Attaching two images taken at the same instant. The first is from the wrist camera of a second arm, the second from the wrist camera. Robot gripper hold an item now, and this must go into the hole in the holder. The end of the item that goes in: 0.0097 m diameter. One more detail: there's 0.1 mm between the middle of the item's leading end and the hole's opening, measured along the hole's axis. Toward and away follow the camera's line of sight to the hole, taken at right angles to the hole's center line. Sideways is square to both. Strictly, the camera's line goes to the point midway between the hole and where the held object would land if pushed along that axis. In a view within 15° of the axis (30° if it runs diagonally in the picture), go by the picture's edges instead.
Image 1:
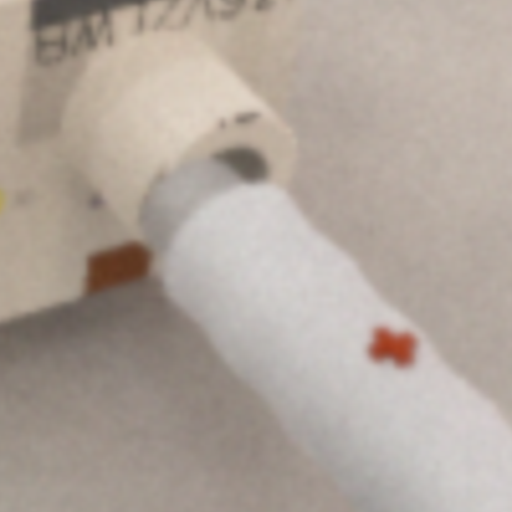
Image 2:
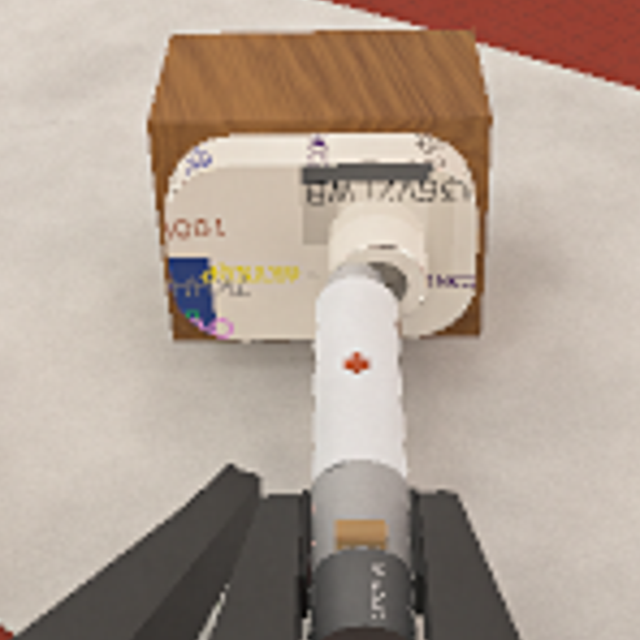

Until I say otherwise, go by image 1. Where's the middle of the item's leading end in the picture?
(186, 200)
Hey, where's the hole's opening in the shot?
(221, 192)
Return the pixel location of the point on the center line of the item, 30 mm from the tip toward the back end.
(388, 421)
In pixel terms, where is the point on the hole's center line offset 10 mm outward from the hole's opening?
(284, 259)
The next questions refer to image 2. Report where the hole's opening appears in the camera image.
(378, 286)
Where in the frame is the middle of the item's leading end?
(355, 285)
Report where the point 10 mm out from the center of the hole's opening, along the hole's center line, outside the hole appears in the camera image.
(380, 322)
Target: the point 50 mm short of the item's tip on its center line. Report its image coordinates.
(360, 500)
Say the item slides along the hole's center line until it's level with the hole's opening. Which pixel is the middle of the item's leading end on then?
(355, 284)
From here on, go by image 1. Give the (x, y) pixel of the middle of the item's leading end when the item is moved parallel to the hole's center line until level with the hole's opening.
(185, 199)
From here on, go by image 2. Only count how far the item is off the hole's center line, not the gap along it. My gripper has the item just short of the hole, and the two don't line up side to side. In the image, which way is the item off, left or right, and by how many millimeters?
Left, 3.8 mm
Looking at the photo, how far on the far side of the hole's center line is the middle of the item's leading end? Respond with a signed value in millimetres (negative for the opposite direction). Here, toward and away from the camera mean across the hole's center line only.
-0.4
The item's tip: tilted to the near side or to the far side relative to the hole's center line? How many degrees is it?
0°
